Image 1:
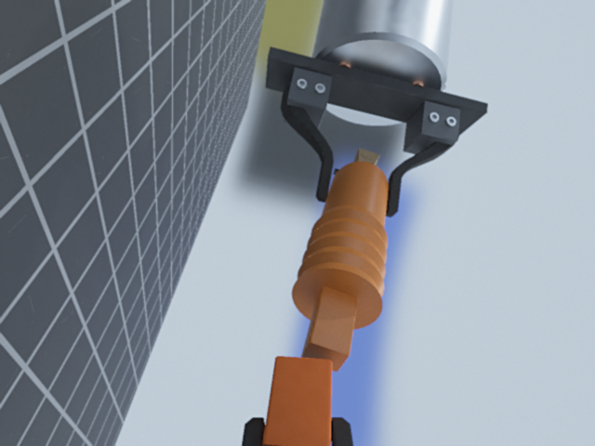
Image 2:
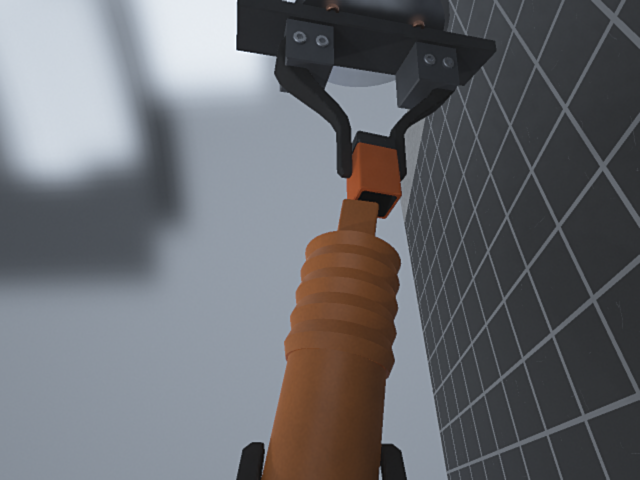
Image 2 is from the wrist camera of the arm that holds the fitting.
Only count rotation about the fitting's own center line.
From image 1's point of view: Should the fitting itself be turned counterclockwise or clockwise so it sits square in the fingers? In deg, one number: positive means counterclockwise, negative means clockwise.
0
